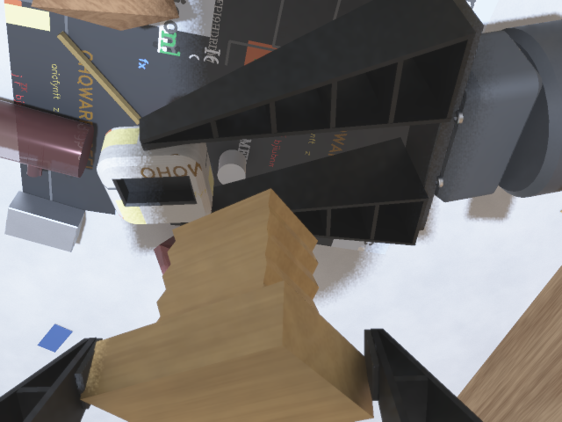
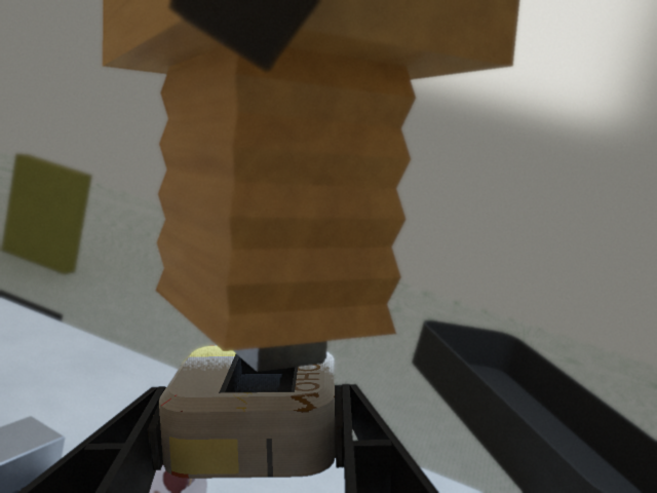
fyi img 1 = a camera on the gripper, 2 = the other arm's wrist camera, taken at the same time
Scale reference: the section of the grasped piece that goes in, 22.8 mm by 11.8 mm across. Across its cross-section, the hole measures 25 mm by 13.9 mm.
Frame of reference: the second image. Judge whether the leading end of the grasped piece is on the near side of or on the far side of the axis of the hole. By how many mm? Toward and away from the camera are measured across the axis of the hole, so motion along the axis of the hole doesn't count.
33 mm to the near side

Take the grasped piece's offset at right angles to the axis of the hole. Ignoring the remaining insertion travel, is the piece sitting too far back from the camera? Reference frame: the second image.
No.

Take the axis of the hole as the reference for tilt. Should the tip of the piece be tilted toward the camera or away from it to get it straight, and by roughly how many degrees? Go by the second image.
Away from the camera, 2°

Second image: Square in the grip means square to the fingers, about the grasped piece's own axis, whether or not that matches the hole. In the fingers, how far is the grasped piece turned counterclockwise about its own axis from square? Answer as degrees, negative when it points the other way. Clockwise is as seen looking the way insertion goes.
29

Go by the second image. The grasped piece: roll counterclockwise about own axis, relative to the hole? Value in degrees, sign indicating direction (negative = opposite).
29

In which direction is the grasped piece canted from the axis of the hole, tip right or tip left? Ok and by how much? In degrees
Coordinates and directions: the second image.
5° left

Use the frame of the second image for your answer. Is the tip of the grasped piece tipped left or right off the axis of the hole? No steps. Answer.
left
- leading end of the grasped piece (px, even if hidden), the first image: (246, 220)
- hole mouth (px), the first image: (155, 191)
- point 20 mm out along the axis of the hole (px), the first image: (147, 239)
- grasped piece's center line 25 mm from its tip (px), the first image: (240, 284)
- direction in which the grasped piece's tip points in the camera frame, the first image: [0.03, -0.75, 0.66]
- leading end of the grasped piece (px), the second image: (263, 346)
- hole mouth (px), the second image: (263, 368)
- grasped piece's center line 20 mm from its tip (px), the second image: (269, 229)
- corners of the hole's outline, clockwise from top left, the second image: (240, 349), (297, 349), (290, 390), (223, 391)
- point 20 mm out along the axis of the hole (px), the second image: (260, 282)
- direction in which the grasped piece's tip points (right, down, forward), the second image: [-0.06, 0.99, 0.14]
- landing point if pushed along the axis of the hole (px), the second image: (266, 438)
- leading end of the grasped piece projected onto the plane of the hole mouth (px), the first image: (248, 180)
